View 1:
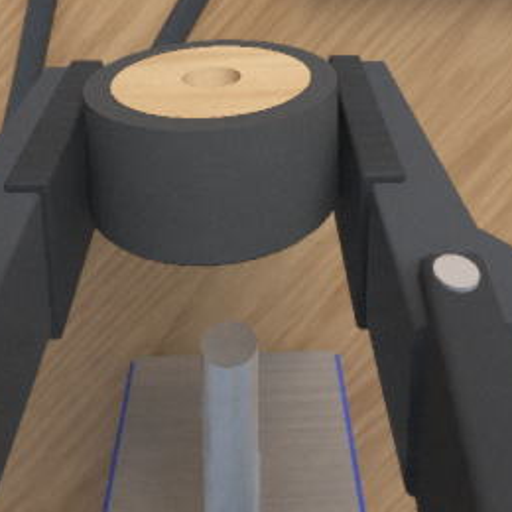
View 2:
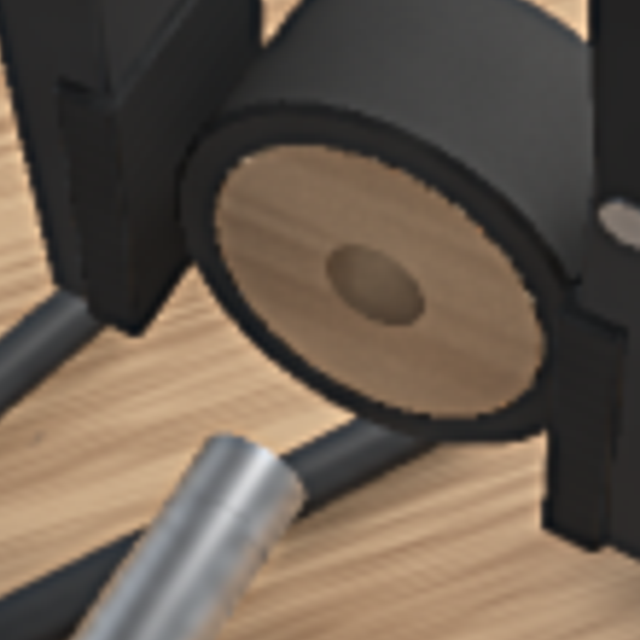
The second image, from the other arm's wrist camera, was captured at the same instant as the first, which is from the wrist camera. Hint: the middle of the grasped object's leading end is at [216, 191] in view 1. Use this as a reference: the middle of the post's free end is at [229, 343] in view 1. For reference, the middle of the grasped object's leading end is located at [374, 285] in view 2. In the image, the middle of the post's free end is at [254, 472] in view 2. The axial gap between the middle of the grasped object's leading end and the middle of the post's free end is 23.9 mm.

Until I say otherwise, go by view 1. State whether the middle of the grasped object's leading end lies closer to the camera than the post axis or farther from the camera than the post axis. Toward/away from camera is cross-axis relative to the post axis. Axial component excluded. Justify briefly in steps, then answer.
View 1: leading end at [216, 191], post at [229, 343]
View 2: leading end at [374, 285], post at [254, 472]
Let g be the gap along the axis, d the offset away from view 1's camera, and s the offset to the right in view 1
s ≈ -1.6 mm
In view 1 it looks 21.0 mm out along the axis: 0.72 g + 0.69 d + 0.01 s = 21.0
In view 2 it looks 19.0 mm out along the axis: 0.9 g - 0.42 d + 0.12 s = 19.0
Solving: g = 23.9 mm, d = 5.5 mm
Answer: Farther

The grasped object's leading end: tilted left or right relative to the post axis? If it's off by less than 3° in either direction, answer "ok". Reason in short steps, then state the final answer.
Leading end at [216, 191]
10 mm back along its center line: [213, 133]
If it were straight, that would be at [214, 136]
The difference has a component of 1.0 px left
At about 6.18 px/mm, that's 1.0 / 6.18 = 0.2 mm
Its tail end leans asin(0.2 / 10) = 1° that way, so its leading end points right
Answer: ok

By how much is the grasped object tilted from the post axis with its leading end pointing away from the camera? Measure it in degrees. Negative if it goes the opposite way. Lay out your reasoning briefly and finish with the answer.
If it were straight, the grasped object would be seen about 56° from end-on
It's seen about 61° from end-on
Its tail end leans 61 - 56 = 5° farther from the camera, so its leading end points closer to the camera
Answer: -5

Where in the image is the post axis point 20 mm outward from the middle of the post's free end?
[227, 234]

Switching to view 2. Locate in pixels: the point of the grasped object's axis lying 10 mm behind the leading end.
[426, 208]

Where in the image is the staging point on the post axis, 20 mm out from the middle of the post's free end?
[373, 291]

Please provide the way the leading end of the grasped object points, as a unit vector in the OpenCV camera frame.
[-0.45, 0.63, -0.63]

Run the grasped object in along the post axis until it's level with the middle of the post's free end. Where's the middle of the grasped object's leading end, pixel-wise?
[235, 497]

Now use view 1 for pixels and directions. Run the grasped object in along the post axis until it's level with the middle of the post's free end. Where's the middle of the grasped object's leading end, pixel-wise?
[218, 317]
